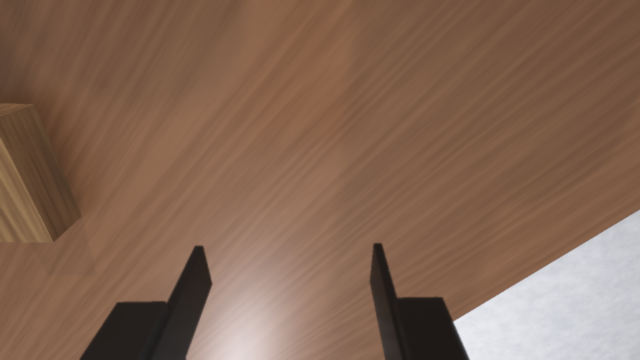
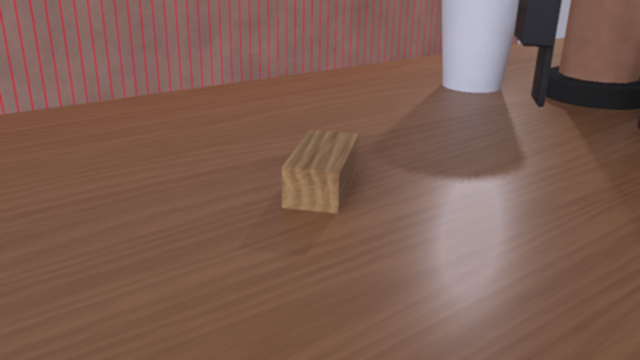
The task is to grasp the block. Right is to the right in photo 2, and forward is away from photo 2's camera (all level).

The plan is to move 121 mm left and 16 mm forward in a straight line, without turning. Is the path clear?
Yes.
